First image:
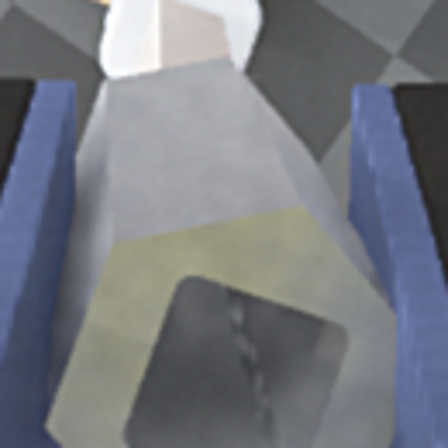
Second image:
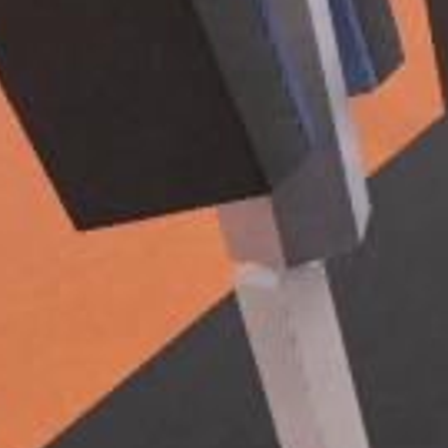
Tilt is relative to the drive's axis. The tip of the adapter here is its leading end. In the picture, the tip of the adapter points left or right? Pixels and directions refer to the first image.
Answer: left

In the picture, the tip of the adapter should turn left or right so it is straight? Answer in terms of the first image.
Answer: right

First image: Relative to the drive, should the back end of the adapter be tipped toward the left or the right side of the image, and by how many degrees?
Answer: Toward the left side, 2.9 degrees

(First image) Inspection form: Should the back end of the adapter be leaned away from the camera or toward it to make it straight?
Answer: The back end should be leaned 1.9° away from the camera.

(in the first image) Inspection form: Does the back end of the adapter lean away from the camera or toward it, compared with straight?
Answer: The back end leans 1.9° toward the camera.

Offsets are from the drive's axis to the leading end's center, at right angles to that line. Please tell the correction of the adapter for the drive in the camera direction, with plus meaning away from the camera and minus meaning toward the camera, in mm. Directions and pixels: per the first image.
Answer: +3.3 mm

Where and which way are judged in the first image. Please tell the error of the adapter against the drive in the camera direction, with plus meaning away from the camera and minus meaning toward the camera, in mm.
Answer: -3.3 mm

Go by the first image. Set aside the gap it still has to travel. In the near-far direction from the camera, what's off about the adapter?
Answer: It's too near the camera.
